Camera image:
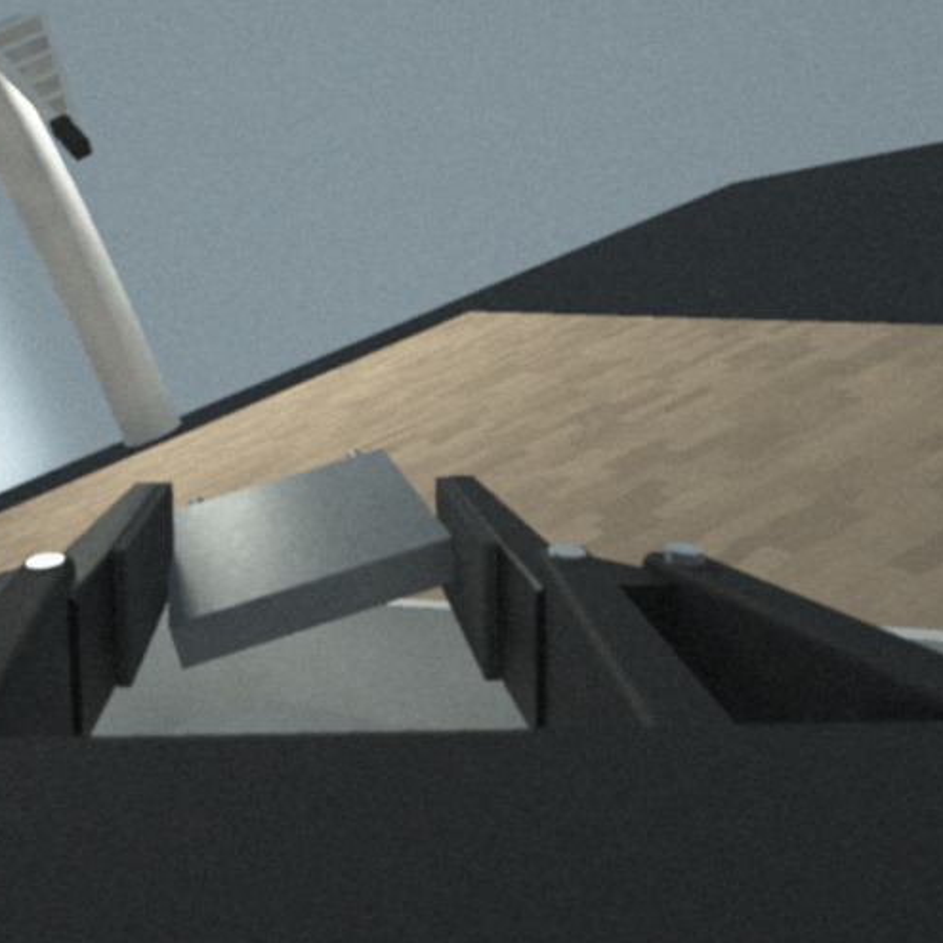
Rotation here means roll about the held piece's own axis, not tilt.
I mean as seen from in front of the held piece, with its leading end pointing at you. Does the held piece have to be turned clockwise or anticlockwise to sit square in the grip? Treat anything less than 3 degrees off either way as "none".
Anticlockwise

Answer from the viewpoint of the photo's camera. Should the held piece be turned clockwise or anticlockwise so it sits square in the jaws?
Clockwise
